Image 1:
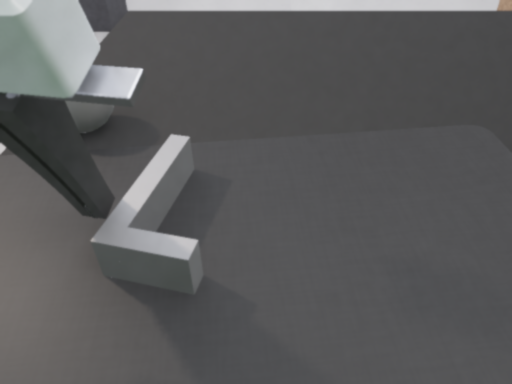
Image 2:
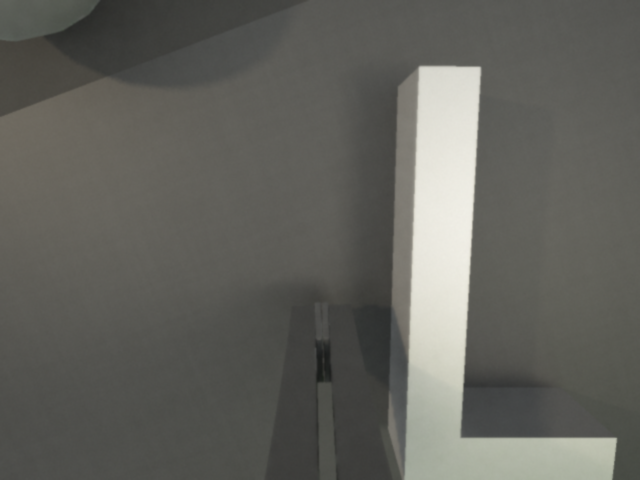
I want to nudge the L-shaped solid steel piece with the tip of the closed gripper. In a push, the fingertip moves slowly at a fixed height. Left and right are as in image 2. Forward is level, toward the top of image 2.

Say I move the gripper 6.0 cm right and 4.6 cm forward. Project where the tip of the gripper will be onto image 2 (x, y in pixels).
(530, 168)

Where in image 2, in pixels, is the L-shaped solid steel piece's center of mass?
(451, 323)

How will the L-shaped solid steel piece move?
It slides, and turns clockwise by about 35° (seen from above).

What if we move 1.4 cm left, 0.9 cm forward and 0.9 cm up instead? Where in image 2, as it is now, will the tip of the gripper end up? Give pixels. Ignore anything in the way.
(272, 301)

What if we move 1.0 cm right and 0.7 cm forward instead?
(355, 302)
